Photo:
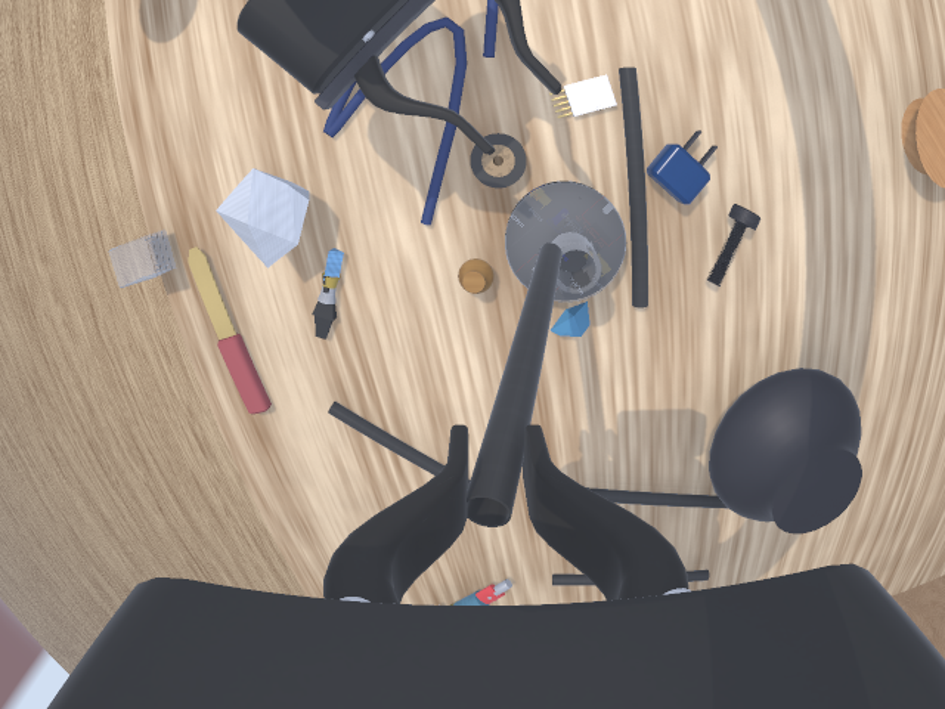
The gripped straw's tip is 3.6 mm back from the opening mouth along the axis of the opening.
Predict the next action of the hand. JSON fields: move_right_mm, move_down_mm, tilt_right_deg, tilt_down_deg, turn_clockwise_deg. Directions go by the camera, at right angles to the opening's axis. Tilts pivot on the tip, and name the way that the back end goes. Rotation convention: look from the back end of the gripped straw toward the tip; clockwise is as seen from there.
{"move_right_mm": 12.0, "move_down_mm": 7.4, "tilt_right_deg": 7, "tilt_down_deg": -9, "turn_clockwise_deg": 0}
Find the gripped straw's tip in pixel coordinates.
(550, 253)
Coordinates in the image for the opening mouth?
(576, 269)
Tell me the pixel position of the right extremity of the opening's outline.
(595, 270)
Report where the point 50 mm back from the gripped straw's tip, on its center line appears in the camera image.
(538, 305)
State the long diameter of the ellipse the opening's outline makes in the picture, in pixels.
40 px
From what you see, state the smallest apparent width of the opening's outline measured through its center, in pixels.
38 px
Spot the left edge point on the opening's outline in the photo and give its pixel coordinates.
(556, 268)
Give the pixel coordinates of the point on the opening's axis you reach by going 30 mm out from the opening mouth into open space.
(583, 288)
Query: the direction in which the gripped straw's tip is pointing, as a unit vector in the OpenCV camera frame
[0.21, -0.54, 0.81]
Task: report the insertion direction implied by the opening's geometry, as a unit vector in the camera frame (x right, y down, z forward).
[0.10, -0.41, 0.90]
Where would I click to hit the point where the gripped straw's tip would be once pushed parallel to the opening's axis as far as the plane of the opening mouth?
(550, 252)
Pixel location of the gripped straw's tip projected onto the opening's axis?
(576, 271)
